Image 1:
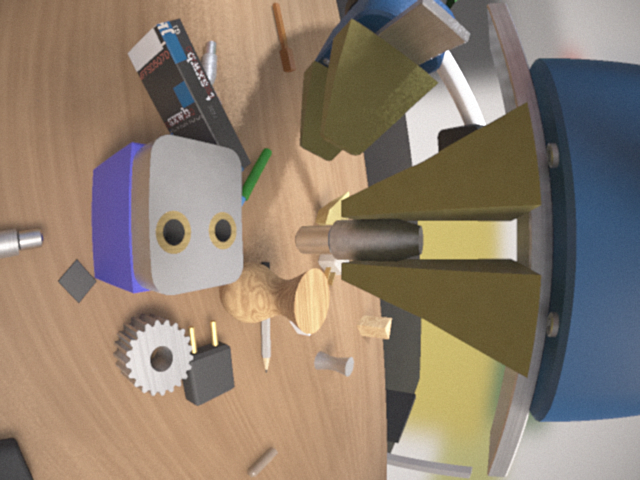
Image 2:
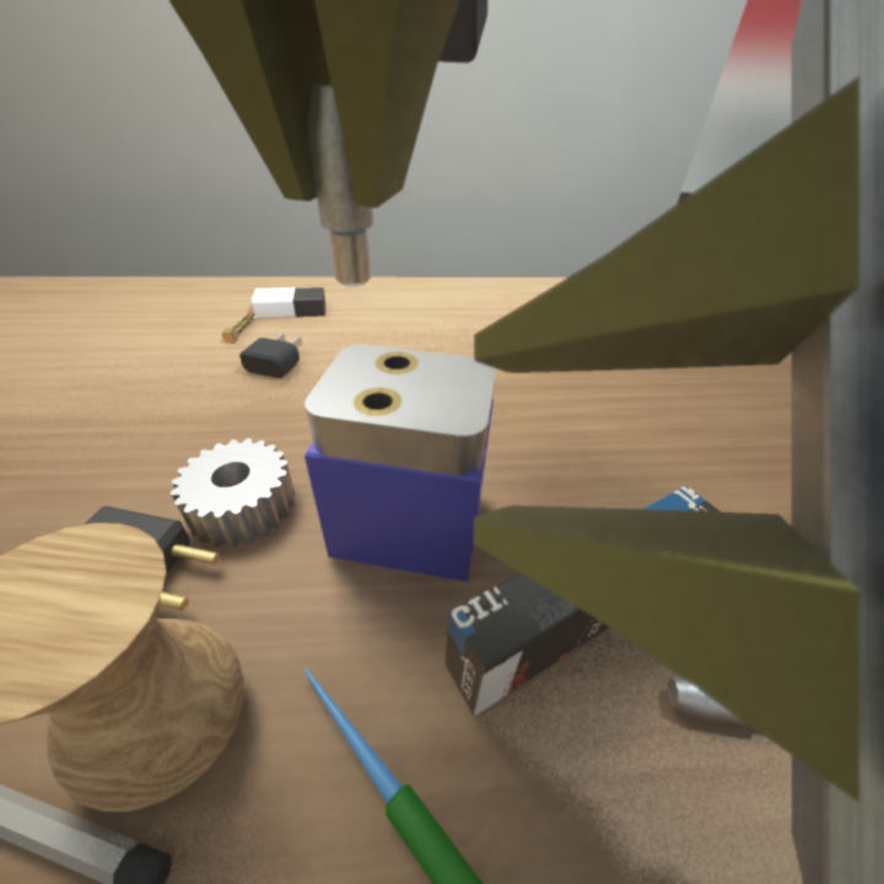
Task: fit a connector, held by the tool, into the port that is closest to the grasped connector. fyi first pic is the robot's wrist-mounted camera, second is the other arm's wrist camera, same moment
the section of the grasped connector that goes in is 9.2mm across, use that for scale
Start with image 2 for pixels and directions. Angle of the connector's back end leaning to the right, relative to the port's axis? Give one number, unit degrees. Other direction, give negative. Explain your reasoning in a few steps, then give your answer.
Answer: Tip at (353, 282)
30 mm back along its center line: (338, 142)
If it were straight, that would be at (339, 142)
The difference has a component of 0.9 px to the left
At about 4.82 px/mm, that's 0.9 / 4.82 = 0.2 mm
Its back end leans asin(0.2 / 30) = 0° that way
Final answer: 0
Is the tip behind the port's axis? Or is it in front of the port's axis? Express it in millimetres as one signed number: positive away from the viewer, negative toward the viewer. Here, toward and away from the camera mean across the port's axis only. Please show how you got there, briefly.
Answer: Image 2: tip at (353, 282), port at (377, 401)
Image 1: tip at (300, 239), port at (223, 230)
Let g be the gap along the axis, d the offset away from image 2's camera, and s the offset to the right in image 2
s ≈ -3.7 mm
In image 2 it looks 30.8 mm out along the axis: 0.81 g + 0.58 d + 0.01 s = 30.8
In image 1 it looks 25.1 mm out along the axis: 0.66 g - 0.71 d - 0.26 s = 25.1
Solving: g = 37.5 mm, d = 0.8 mm
Final answer: 0.8
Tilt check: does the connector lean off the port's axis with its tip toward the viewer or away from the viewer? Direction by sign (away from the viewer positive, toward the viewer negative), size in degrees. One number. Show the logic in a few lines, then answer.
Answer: Tip at (353, 282)
30 mm back along its center line: (338, 142)
If it were straight, that would be at (339, 142)
The difference has a component of 0.2 px toward the viewer
At about 0.7 px/mm, that's 0.2 / 0.7 = 0.3 mm
Its back end leans asin(0.3 / 30) = 1° that way, so its tip points away from the viewer
Final answer: 1
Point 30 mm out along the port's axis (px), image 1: (280, 229)
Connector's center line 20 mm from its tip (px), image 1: (356, 239)
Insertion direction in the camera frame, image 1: [-0.86, 0.00, 0.50]
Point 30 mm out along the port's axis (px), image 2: (370, 310)
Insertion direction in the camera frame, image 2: [-0.03, 0.76, 0.65]
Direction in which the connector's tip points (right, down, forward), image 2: [-0.03, 0.75, 0.66]
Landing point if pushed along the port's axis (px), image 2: (365, 400)
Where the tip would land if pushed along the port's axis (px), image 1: (224, 239)
